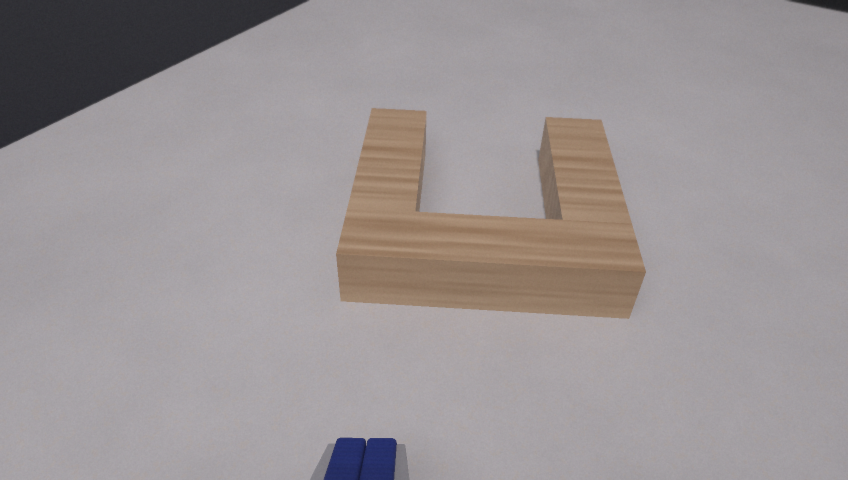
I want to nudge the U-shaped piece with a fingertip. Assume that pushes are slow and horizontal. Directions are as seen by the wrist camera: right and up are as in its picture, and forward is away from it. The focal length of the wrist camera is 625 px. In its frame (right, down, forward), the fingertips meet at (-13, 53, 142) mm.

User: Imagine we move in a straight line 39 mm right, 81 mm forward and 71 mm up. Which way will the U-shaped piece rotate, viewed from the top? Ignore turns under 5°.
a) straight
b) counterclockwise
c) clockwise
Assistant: a

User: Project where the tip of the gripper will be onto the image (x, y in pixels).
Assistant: (495, 189)

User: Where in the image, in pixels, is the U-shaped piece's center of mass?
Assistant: (485, 212)

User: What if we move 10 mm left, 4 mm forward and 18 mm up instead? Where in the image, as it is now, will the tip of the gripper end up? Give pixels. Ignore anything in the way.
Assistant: (325, 387)
